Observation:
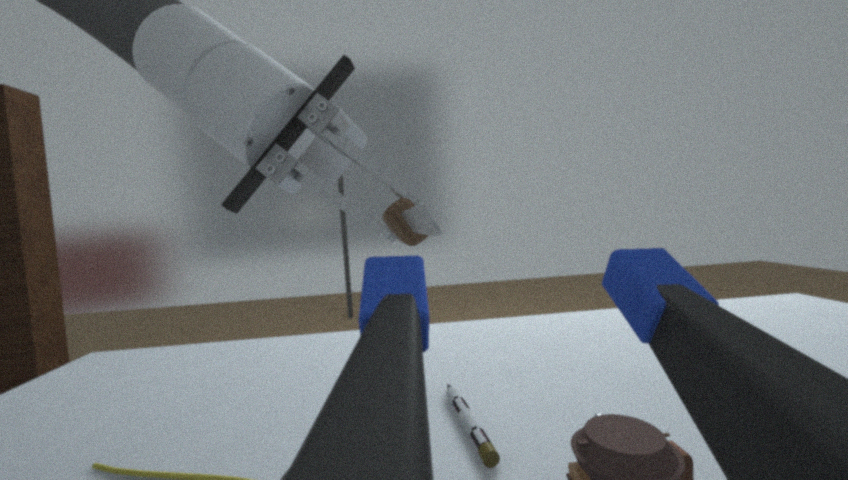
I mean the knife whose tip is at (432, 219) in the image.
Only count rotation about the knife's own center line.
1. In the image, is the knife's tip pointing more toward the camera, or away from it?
toward

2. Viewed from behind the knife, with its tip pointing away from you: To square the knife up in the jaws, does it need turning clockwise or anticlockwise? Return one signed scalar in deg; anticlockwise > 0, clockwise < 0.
-17

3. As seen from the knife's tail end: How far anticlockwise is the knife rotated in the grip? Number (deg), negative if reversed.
17
